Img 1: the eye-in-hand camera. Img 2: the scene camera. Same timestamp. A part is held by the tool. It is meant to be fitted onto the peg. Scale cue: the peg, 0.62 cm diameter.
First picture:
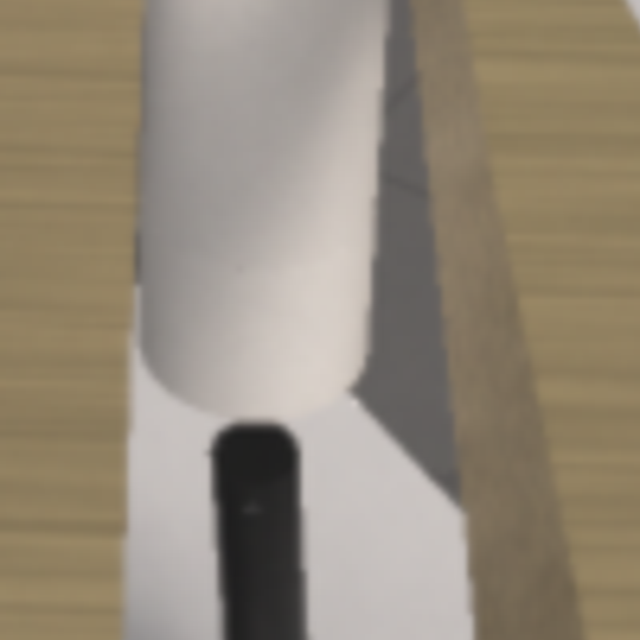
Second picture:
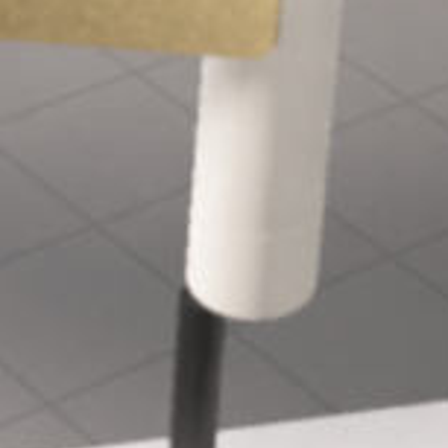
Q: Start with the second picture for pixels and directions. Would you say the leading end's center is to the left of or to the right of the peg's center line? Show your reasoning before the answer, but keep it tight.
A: Leading end at [251, 279], peg at [203, 295]
Gap along the axis ≈ 4.1 mm
Pushed straight on, it lands at [249, 306]
Its miss has a component of 47.1 px to the right
Scale that way ≈ 7.89 px/mm
Offset = 47.1 / 7.89 = 6.0 mm
Answer: Right
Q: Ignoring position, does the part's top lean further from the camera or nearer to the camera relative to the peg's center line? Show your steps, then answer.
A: If it were straight, the part would be seen about 55° from end-on
It's seen about 51° from end-on
Its top leans 55 - 51 = 4° nearer to the camera, so its leading end points further from the camera
Answer: Nearer
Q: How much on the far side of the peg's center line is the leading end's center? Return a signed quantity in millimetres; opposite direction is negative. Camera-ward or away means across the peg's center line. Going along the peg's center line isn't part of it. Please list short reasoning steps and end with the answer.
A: The second picture: leading end at [251, 279], peg at [203, 295]
The first picture: leading end at [252, 342], peg at [254, 451]
Let g be the gap along the axis, d the offset away from the second picture's camera, and s the offset to the right in the second picture
s ≈ 6.0 mm
In the second picture it looks 2.4 mm out along the axis: 0.82 g + 0.57 d = 2.4
In the first picture it looks 0.3 mm across the axis (right is positive): -0.98 d - 0.21 s = 0.3
Solving: g = 4.0 mm, d = -1.6 mm
Answer: -1.6
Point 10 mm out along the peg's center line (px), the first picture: [247, 340]
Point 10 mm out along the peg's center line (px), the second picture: [207, 229]
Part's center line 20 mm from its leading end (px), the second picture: [262, 152]
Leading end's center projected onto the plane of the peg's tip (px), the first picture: [254, 386]
